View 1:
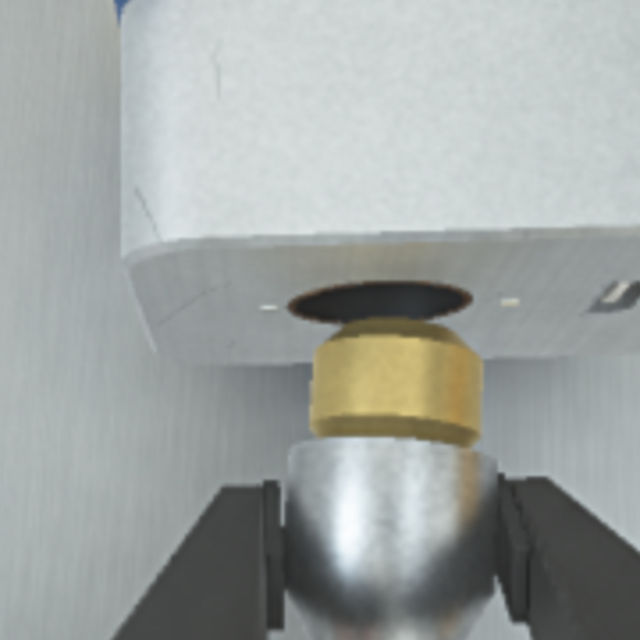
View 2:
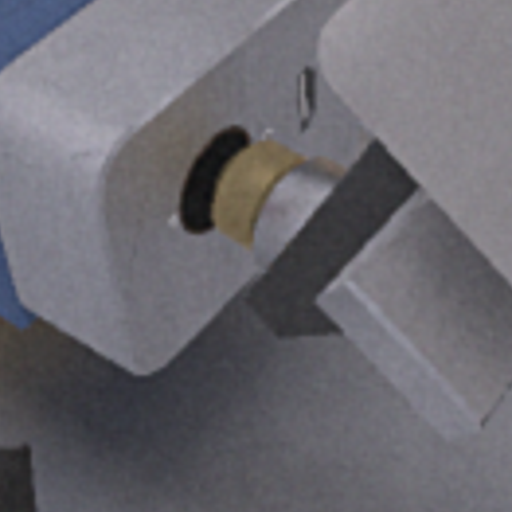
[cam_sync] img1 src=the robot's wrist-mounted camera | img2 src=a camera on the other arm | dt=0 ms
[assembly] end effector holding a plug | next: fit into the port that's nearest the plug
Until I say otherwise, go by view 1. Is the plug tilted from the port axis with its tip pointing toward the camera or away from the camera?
away
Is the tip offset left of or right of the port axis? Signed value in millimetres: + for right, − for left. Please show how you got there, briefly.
Tip at [399, 334], port at [379, 304]
Gap along the axis ≈ 3.5 mm
Pushed straight in, it lands at [397, 303]
Its miss has a component of 18.0 px right
Scale that way ≈ 8.89 px/mm
Offset = 18.0 / 8.89 = 2.0 mm
So: 2.0
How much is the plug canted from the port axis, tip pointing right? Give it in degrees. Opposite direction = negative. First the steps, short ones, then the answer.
Tip at [399, 334]
30 mm back along its center line: [385, 609]
If it were straight, that would be at [415, 611]
The difference has a component of 29.5 px left
At about 9.51 px/mm, that's 29.5 / 9.51 = 3.1 mm
Its back end leans asin(3.1 / 30) = 6° that way, so its tip points right
So: 6
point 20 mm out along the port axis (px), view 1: [389, 482]
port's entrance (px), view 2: [216, 180]
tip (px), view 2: [239, 182]
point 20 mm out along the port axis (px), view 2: [309, 226]
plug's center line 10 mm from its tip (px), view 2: [281, 206]
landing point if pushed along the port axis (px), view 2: [224, 174]
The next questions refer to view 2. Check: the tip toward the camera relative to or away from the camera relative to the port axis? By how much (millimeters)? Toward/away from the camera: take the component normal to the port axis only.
1.3 mm away
